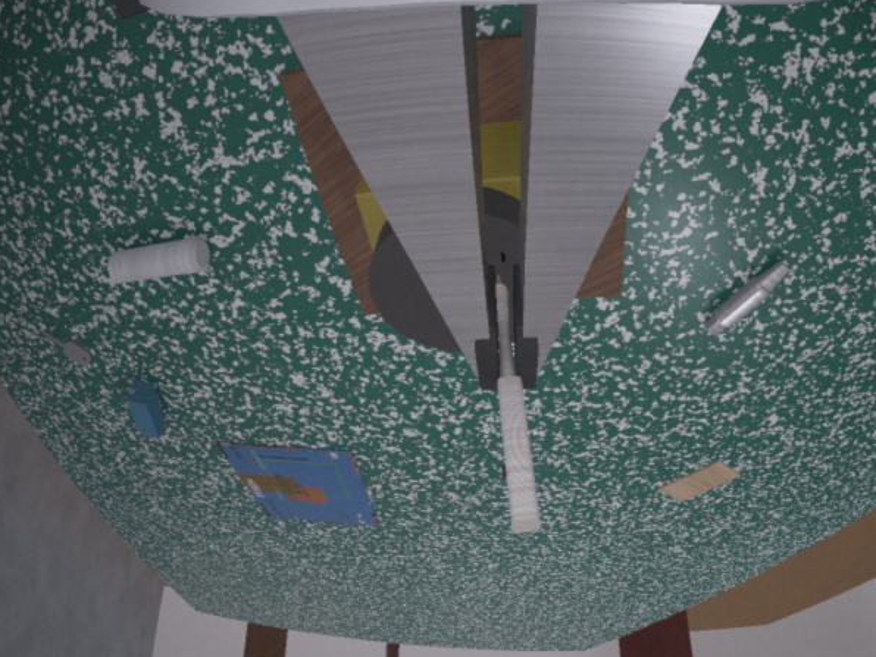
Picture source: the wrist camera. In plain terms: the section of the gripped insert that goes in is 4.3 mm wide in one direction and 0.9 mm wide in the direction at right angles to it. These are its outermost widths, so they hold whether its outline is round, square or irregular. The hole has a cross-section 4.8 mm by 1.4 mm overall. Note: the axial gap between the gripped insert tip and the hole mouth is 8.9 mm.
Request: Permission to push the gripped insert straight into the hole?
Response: Not yet. Tilt the gripped insert's back end 4 degrees left, pivoting on its leading end. Turn it 4 degrees counterclockwise, as seen from its back end. Move the gripped insert 1 mm right and 2 mm toward the camera. Then push it straight in.
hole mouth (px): [503, 257]
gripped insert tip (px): [498, 278]
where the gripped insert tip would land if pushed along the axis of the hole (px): [498, 261]
